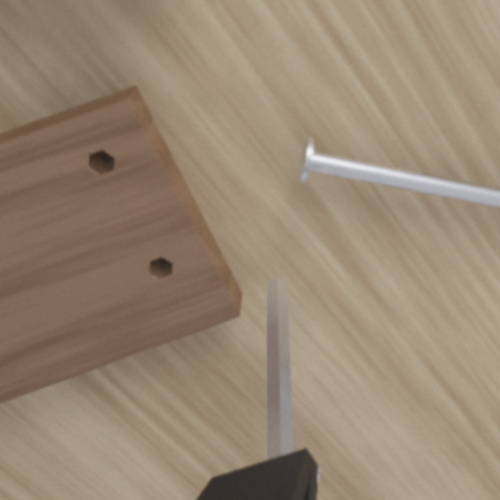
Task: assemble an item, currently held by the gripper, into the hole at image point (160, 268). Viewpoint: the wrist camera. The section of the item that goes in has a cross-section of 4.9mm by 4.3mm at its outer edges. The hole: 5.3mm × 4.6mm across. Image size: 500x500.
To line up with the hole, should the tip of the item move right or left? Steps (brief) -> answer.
Tip at (276, 285), hole at (160, 268)
Gap along the axis ≈ 2.2 mm
Pushed straight in, it lands at (276, 279)
Its miss has a component of 116.4 px right
Scale that way ≈ 4.85 px/mm
Offset = 116.4 / 4.85 = 24.0 mm
Final answer: Left
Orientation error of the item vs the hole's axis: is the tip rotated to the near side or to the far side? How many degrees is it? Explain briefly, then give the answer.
If it were straight, the item would be seen about 34° from end-on
It's seen about 40° from end-on
Its rear end leans 40 - 34 = 6° to the far side, so its tip points to the near side
Final answer: Near side, 6 deg
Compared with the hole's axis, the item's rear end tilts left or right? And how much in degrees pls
Right, 3 deg
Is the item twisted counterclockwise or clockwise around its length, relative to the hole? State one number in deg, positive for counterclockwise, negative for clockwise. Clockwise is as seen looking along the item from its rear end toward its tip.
4
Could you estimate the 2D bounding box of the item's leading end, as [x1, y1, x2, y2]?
[265, 277, 286, 294]
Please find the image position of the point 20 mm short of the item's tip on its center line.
(277, 356)
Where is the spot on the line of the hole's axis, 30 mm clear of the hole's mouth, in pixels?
(129, 367)
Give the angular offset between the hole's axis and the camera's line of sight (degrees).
34 deg
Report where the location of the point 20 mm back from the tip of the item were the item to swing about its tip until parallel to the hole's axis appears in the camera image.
(273, 348)
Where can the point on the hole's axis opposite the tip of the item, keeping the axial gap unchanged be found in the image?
(158, 274)
